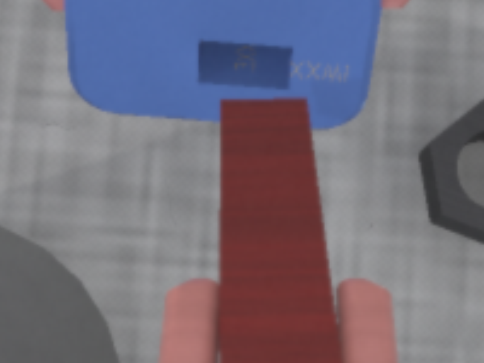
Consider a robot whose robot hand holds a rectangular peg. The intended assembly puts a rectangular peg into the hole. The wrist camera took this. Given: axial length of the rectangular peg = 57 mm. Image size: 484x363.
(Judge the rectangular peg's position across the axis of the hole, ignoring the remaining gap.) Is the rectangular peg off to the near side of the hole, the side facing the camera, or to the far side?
near

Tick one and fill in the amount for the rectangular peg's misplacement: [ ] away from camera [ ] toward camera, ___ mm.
Toward camera, 1 mm

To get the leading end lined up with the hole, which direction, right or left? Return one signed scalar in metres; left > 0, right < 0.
0.003

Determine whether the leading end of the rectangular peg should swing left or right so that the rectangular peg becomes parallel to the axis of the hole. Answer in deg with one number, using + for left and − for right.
-3

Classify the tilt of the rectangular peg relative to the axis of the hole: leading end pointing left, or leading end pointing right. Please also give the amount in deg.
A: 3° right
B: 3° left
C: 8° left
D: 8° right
B

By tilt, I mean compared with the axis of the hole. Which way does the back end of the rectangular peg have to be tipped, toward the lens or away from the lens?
Away from the lens

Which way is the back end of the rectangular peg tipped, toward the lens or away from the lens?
Toward the lens
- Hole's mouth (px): (244, 65)
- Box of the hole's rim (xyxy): [197, 40, 292, 89]
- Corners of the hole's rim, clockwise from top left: (199, 40), (292, 47), (288, 89), (197, 82)
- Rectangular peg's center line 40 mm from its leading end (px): (276, 314)
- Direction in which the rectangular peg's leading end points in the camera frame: [-0.04, -0.55, 0.84]
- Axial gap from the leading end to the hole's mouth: 0.012 m
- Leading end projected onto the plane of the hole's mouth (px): (267, 63)
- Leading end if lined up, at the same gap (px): (239, 119)
